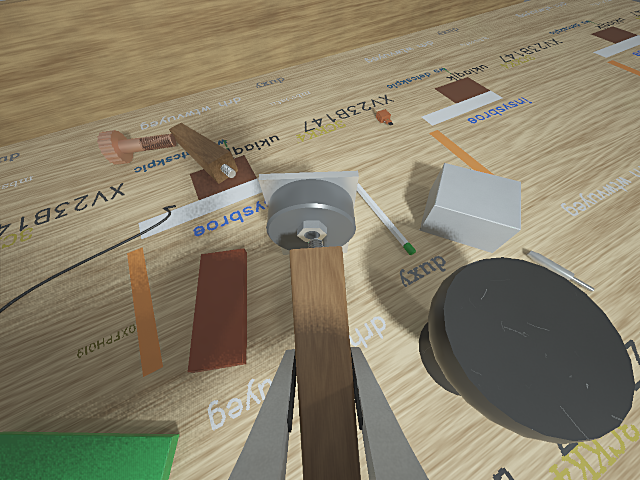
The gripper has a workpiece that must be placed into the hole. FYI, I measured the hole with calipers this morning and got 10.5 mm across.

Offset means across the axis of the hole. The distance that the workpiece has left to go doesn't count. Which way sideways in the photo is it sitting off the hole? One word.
right
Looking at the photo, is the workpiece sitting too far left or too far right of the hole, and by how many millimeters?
Too far right, 2.0 mm
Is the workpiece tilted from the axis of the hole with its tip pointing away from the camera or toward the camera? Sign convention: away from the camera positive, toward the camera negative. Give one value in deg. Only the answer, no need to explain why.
9
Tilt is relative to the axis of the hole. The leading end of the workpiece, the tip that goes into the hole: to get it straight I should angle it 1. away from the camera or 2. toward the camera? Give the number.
2
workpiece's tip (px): (315, 243)
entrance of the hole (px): (312, 235)
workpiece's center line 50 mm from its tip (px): (320, 318)
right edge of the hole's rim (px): (320, 235)
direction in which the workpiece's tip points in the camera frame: [-0.07, -0.77, 0.64]
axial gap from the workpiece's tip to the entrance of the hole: 6.2 mm
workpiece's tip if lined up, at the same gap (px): (312, 243)
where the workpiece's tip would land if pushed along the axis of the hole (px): (315, 234)
